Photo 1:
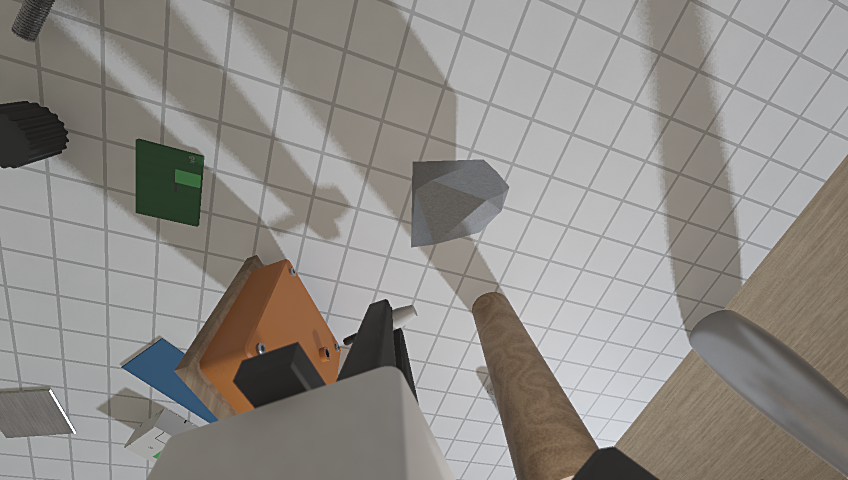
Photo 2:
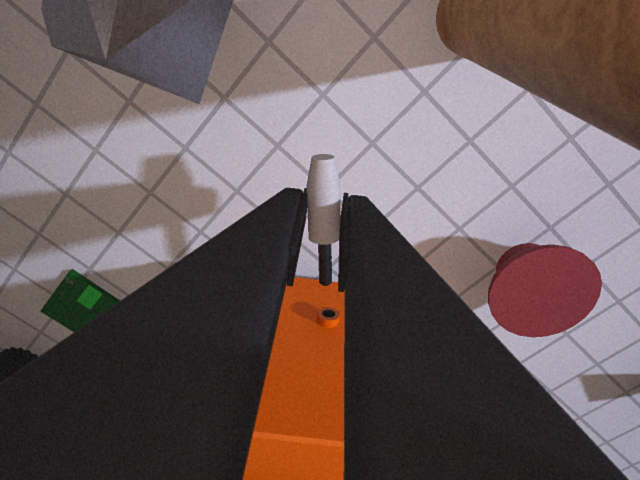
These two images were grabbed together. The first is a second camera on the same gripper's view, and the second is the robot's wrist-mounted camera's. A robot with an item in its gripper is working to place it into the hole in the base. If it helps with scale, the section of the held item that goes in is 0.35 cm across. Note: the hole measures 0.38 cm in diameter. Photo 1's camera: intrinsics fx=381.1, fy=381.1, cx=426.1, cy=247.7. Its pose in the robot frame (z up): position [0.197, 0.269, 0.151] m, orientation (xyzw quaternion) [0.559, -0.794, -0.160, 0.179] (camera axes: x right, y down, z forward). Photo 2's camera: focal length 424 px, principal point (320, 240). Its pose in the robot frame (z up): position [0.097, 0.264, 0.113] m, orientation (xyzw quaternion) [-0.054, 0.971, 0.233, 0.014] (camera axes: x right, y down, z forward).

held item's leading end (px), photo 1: (344, 342)
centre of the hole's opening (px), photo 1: (327, 353)
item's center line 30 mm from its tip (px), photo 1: (404, 314)
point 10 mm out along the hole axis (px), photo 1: (348, 346)
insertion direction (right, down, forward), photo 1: [-0.94, 0.32, 0.05]
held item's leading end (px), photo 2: (325, 283)
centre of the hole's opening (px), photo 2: (328, 313)
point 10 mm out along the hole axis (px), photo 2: (332, 283)
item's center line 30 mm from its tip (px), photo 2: (323, 177)
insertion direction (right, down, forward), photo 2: [-0.10, 0.89, 0.45]
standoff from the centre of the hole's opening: 0.9 cm
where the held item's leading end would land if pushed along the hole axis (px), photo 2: (322, 310)
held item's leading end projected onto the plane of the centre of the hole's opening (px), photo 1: (325, 348)

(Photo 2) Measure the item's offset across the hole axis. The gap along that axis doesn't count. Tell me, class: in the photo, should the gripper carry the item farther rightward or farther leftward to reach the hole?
It should carry it farther rightward.

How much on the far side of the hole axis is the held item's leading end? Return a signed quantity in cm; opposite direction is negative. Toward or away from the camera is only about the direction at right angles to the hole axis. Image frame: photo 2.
+0.1

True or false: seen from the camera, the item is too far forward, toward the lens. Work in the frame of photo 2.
False

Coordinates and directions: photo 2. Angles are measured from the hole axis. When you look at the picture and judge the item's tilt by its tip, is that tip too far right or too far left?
The tip is too far right.

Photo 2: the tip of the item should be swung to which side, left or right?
left
